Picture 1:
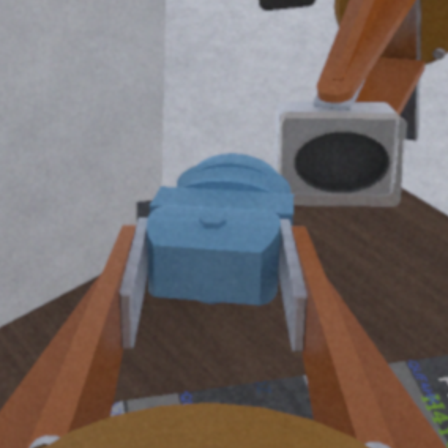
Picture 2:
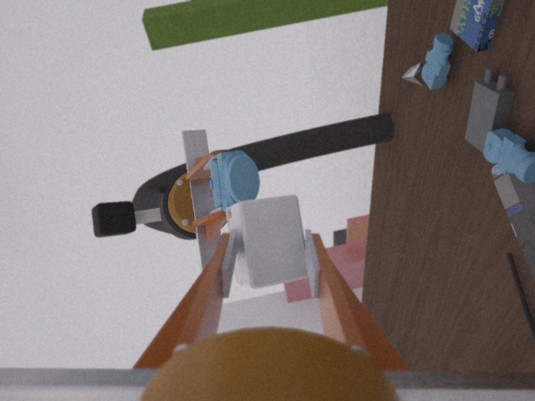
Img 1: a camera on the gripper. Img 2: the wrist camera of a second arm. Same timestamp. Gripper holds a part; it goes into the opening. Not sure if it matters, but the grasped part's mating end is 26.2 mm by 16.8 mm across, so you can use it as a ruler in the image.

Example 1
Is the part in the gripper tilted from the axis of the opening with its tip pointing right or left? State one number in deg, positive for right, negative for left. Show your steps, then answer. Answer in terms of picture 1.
Tip at (235, 179)
50 mm back along its center line: (212, 255)
If it were straight, that would be at (241, 249)
The difference has a component of 29.6 px left
At about 4.39 px/mm, that's 29.6 / 4.39 = 6.7 mm
Its tail end leans asin(6.7 / 50) = 8° that way, so its tip points right
=> +8
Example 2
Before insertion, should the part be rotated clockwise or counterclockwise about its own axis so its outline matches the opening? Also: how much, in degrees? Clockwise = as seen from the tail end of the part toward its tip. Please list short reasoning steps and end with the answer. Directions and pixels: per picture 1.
Across its tip, its midline runs from (194, 177) to (277, 181)
Matched to the opening, that would run from (194, 177) to (277, 181)
So it's rolled about 0°
=> 0 deg
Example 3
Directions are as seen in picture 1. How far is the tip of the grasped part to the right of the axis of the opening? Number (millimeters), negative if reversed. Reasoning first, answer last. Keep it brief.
Tip at (235, 179), opening at (341, 162)
Gap along the axis ≈ 11.6 mm
Pushed straight in, it lands at (234, 167)
Its miss has a component of 103.5 px left
Scale that way ≈ 3.29 px/mm
Offset = 103.5 / 3.29 = 31.5 mm
=> -31.5
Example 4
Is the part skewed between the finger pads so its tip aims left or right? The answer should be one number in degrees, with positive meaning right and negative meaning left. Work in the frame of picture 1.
+7
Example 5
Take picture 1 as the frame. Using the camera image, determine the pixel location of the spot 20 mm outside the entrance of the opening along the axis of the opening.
(353, 184)
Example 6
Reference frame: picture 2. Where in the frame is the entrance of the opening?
(258, 241)
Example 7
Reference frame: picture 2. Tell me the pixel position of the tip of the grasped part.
(245, 179)
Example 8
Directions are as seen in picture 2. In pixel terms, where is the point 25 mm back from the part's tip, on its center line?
(233, 181)
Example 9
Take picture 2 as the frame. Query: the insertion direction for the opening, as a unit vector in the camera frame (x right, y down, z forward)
[0.34, -0.12, -0.93]
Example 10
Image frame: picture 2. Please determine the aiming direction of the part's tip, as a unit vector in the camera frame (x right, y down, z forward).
[0.32, 0.01, -0.95]
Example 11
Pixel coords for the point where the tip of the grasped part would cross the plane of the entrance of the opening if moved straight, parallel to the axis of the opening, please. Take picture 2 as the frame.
(251, 175)
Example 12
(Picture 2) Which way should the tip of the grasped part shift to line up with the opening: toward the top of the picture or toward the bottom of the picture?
Down
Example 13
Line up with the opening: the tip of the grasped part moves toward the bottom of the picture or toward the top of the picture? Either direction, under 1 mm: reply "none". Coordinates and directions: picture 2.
Down
